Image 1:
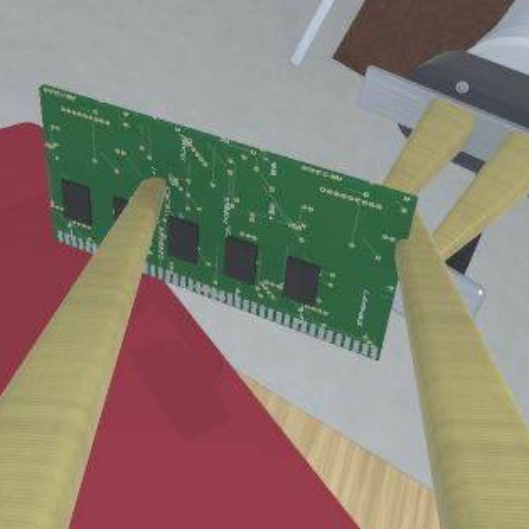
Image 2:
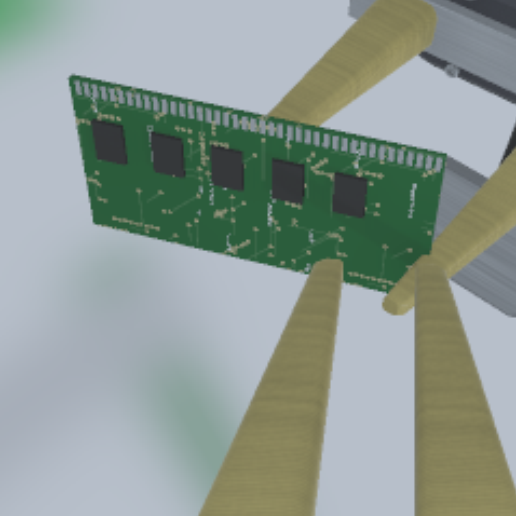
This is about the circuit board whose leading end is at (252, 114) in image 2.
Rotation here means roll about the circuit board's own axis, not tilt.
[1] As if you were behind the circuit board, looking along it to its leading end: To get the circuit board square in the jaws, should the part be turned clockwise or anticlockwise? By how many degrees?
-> anticlockwise, 19 degrees

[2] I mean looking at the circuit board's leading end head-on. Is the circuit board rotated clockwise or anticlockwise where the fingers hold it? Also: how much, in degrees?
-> anticlockwise, 19 degrees

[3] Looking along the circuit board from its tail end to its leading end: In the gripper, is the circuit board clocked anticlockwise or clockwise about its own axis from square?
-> clockwise

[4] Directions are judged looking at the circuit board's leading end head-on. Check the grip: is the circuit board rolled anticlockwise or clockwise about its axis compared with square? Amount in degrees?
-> anticlockwise, 19 degrees
